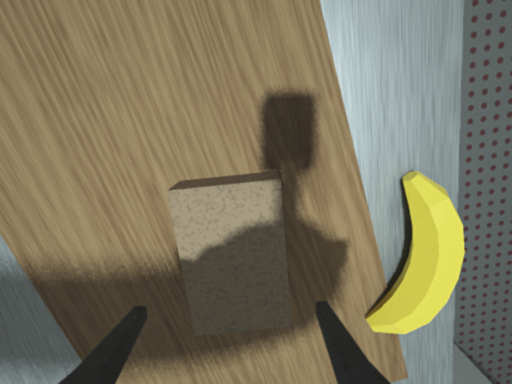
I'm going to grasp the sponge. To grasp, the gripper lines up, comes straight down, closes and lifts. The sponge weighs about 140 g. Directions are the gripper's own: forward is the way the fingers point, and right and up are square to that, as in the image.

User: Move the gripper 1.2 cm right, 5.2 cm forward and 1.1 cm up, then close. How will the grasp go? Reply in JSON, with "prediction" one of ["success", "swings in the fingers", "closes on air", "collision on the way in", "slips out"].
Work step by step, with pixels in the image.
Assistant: Open fingertips: (198, 236) and (315, 233)
Their height above the table: 2.2 cm
Way in: a finger hits the sponge at (191, 235).
Answer: {"prediction": "collision on the way in"}

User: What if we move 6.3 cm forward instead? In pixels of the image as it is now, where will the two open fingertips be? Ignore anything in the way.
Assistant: (184, 244) and (292, 242)
